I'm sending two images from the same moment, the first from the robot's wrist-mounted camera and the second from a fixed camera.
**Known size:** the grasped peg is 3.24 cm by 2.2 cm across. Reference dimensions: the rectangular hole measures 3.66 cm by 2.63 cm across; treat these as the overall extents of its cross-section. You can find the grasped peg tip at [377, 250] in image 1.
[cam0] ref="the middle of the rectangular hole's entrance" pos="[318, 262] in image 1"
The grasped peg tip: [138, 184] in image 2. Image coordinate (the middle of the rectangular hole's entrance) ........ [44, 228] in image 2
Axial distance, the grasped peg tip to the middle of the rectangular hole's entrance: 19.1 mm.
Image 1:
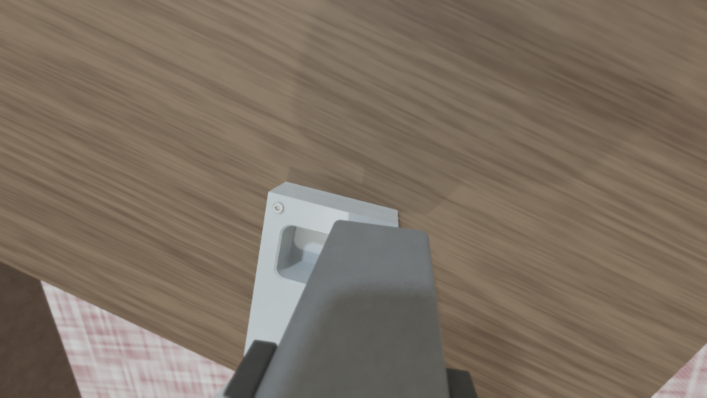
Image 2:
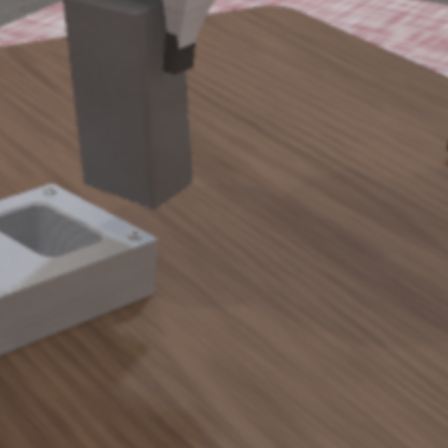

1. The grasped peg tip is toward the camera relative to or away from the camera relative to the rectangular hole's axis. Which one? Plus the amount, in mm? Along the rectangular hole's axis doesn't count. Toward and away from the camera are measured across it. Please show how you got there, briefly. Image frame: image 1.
Image 1: tip at [377, 250], rectangular hole at [318, 262]
Image 2: tip at [138, 184], rectangular hole at [44, 228]
Let g be the gap along the axis, d the offset away from image 1's camera, and s the offset to the right in image 1
s ≈ 20.7 mm
In image 1 it looks -12.9 mm out along the axis: 0.51 g + 0.85 d - 0.13 s = -12.9
In image 2 it looks 15.6 mm out along the axis: 0.9 g - 0.26 d - 0.36 s = 15.6
Solving: g = 18.9 mm, d = -23.3 mm
Answer: toward, 23.3 mm
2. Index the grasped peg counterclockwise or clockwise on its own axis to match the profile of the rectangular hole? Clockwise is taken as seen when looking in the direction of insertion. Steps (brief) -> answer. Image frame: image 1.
Across its tip, its midline runs from [336, 244] to [420, 256]
Matched to the rectangular hole, that would run from [337, 239] to [419, 261]
So it's rolled about 8° counterclockwise
Answer: clockwise
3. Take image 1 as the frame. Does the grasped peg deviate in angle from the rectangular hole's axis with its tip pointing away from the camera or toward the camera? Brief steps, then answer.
If it were straight, the grasped peg would be seen about 25° from end-on
It's seen about 35° from end-on
Its back end leans 35 - 25 = 10° away from the camera, so its tip points toward the camera
Answer: toward
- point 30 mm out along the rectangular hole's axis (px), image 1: [297, 302]
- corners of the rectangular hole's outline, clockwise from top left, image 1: [283, 224], [365, 246], [351, 298], [274, 276]
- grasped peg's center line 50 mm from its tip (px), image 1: [356, 392]
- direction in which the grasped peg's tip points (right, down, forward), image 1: [0.16, -0.41, 0.90]
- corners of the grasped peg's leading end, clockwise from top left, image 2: [85, 185], [122, 159], [191, 183], [154, 210]
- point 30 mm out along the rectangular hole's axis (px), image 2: [46, 148]
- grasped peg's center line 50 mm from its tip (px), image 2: [125, 50]
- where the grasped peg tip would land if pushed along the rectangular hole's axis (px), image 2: [135, 234]
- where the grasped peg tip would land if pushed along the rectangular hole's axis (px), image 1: [380, 230]
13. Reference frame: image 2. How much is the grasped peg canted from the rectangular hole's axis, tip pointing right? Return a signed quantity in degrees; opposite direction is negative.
7
